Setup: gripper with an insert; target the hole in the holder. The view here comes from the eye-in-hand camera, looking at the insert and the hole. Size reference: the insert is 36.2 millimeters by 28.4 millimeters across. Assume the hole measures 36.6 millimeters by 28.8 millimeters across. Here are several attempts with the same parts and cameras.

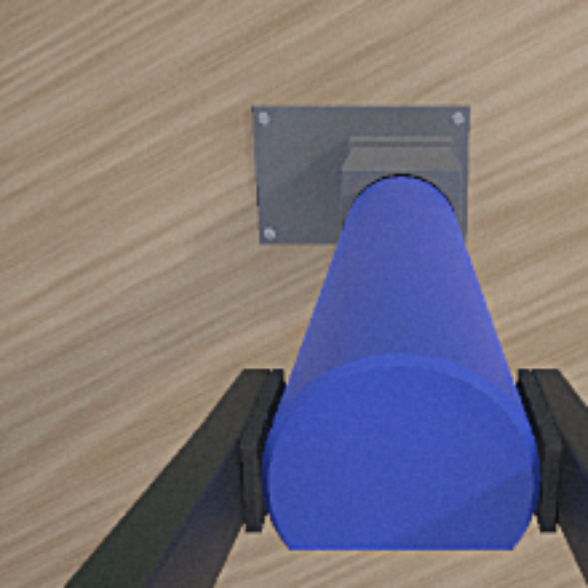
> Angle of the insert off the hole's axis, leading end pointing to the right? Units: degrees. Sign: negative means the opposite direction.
0.1
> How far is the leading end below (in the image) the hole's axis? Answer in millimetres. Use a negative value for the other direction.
0.0
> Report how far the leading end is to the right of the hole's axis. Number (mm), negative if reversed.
-0.1
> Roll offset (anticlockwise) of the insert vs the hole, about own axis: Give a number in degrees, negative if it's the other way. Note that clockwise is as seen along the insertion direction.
0.0

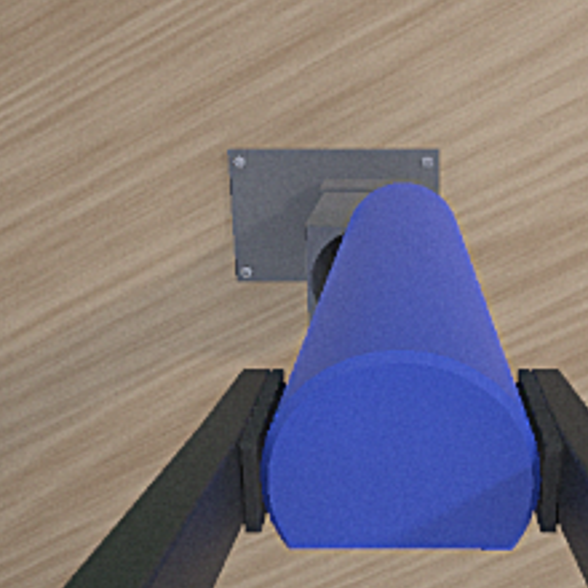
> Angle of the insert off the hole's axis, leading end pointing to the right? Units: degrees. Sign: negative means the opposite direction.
0.4
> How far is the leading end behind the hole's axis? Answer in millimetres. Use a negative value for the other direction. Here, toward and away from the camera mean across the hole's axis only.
-18.8
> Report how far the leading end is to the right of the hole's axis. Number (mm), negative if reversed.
11.6
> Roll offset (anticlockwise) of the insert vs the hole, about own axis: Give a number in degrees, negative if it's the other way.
0.0

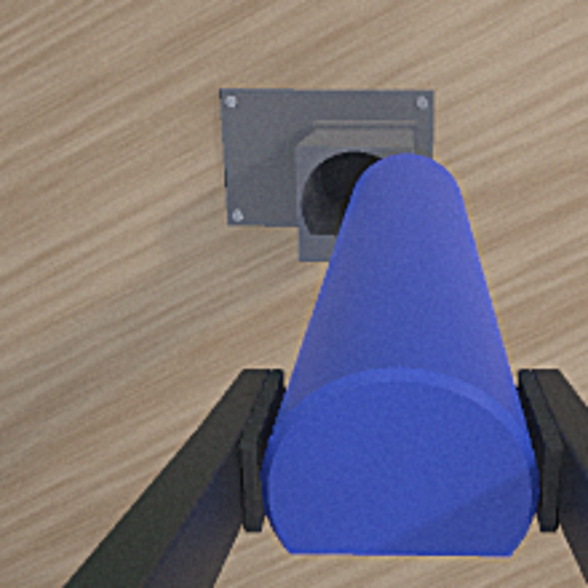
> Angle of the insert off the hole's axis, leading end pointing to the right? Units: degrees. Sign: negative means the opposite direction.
0.9
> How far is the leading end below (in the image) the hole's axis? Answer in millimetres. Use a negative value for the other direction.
-1.1
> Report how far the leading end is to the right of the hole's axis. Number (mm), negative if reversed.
17.3
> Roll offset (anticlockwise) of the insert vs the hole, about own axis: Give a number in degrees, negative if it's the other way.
0.5

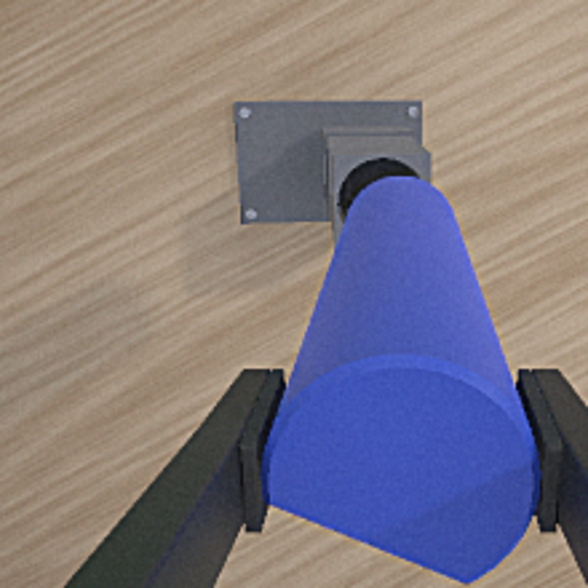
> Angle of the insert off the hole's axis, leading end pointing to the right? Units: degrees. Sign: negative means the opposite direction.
7.4
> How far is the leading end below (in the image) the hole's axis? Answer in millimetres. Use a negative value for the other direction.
-3.0
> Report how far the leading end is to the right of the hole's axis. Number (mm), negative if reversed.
-0.1
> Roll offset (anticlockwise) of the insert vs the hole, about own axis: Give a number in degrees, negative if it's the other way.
-25.6
